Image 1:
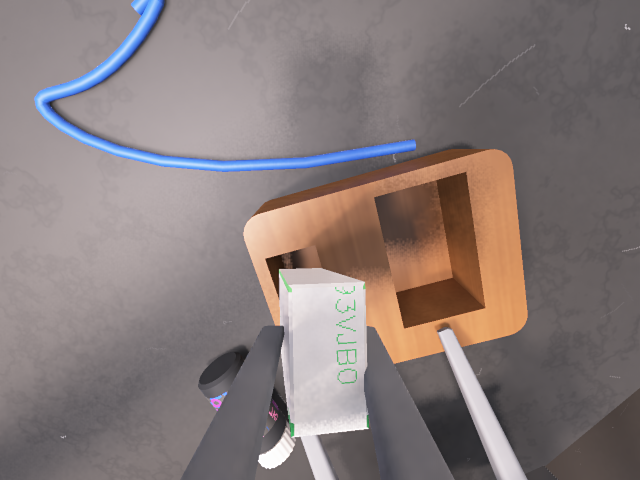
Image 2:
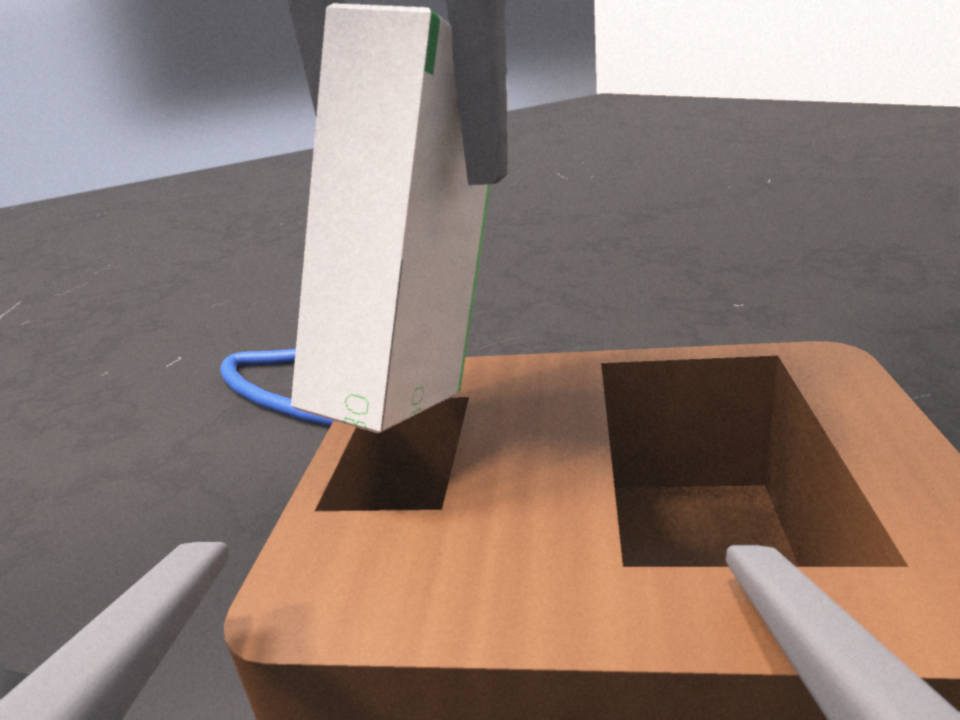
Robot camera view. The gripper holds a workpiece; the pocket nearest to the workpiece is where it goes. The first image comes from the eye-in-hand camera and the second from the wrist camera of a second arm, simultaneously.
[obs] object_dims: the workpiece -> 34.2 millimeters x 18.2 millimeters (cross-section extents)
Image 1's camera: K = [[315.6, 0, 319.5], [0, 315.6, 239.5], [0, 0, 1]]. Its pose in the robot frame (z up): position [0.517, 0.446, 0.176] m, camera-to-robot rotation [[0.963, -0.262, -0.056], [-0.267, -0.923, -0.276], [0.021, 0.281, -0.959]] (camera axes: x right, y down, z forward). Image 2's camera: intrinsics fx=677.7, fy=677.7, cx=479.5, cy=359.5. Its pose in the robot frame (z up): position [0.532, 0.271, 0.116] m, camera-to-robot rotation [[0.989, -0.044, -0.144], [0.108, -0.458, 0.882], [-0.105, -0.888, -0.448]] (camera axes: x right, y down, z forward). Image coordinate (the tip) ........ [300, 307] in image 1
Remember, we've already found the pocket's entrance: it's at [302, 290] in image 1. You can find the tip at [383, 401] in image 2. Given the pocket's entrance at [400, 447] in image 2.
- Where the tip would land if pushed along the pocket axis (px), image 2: [393, 453]
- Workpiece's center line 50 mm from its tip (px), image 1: [318, 338]

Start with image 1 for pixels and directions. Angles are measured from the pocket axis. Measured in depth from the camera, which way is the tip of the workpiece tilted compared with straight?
Away from the camera

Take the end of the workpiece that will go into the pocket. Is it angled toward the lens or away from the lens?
Away from the lens

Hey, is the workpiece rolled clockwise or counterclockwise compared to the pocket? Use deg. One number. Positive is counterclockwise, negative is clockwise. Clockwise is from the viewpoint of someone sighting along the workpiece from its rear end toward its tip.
-15.9

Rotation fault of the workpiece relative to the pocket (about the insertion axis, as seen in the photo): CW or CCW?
CW
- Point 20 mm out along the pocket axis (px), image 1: [300, 311]
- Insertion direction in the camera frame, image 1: [-0.02, -0.28, 0.96]

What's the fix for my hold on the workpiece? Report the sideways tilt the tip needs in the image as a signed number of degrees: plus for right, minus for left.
6.5°

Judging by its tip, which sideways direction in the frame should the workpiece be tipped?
Right
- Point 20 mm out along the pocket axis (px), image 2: [384, 362]
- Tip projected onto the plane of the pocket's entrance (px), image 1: [301, 294]
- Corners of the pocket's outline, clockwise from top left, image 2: [369, 400], [469, 396], [442, 509], [314, 511]
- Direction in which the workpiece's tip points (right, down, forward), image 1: [-0.16, 0.04, 0.99]
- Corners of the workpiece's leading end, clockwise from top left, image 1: [280, 270], [318, 269], [320, 343], [282, 346]

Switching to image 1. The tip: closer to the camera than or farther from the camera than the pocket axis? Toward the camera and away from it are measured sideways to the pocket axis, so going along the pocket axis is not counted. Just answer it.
Farther

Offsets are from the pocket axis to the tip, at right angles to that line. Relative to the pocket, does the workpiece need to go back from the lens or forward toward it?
Forward toward the lens, 2.4 mm.
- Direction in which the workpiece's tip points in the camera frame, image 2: [-0.15, 0.96, 0.22]
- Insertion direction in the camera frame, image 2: [0.11, 0.89, 0.45]
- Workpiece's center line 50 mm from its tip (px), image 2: [415, 138]

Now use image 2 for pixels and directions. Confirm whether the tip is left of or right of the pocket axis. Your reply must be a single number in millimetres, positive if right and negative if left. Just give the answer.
-1.6

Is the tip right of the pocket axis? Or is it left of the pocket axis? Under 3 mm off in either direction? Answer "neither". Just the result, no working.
neither

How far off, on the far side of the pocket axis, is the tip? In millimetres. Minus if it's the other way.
-1.8

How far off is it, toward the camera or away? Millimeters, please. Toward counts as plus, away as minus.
+1.8 mm
